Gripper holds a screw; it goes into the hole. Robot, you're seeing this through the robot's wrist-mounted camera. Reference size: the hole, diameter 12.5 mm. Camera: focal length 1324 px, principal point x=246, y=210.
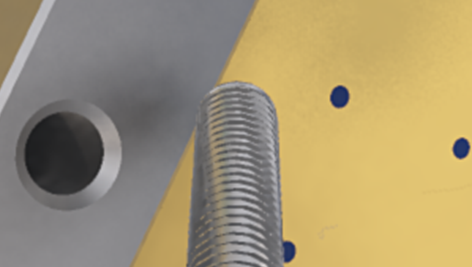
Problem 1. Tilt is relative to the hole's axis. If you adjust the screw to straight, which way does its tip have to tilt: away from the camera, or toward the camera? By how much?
Toward the camera, 21.1 degrees
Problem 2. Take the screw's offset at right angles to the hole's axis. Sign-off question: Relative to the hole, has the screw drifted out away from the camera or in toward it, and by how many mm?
Out away from the camera, 19.0 mm
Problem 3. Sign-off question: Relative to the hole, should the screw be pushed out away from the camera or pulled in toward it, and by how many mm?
In toward the camera, 19.0 mm
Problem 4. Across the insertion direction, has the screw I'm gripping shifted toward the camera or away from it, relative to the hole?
It has shifted away from the camera.
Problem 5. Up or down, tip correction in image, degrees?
Down 27.4°
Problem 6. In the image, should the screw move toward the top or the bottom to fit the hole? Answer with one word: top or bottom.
bottom
